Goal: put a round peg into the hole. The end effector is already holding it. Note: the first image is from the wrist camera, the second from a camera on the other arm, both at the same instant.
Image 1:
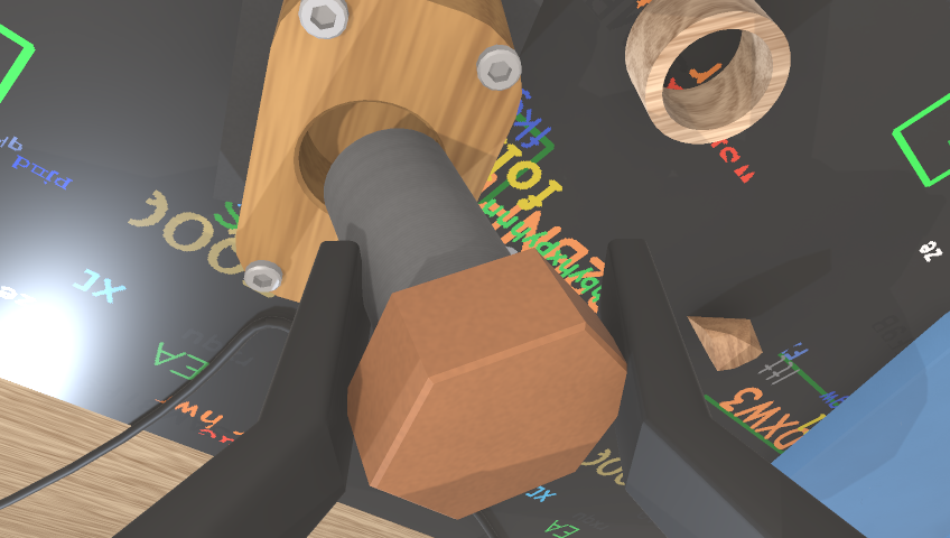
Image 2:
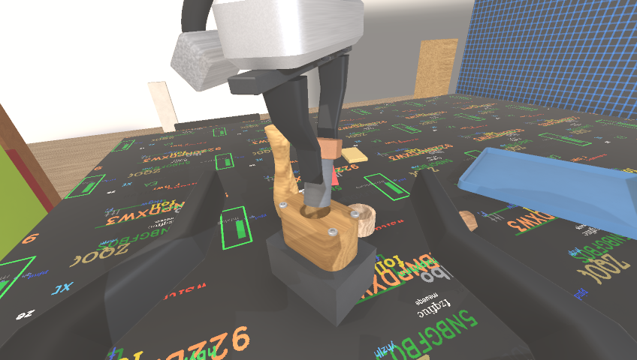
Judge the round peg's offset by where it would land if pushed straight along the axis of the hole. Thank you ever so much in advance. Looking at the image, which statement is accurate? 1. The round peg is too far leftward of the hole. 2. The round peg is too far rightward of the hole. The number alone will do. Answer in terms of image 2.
2

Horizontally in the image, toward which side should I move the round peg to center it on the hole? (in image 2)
The left.

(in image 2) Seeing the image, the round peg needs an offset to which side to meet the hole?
The left

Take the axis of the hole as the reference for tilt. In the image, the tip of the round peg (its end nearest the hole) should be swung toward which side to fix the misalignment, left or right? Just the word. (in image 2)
right

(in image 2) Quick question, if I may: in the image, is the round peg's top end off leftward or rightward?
It is off 6° rightward.

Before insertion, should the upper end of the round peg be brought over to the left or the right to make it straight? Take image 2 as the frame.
left

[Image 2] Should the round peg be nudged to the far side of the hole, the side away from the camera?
No

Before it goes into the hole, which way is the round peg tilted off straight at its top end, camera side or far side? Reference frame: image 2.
Far side

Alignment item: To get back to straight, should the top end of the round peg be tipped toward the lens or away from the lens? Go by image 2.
The top end should be tipped 15° toward the lens.
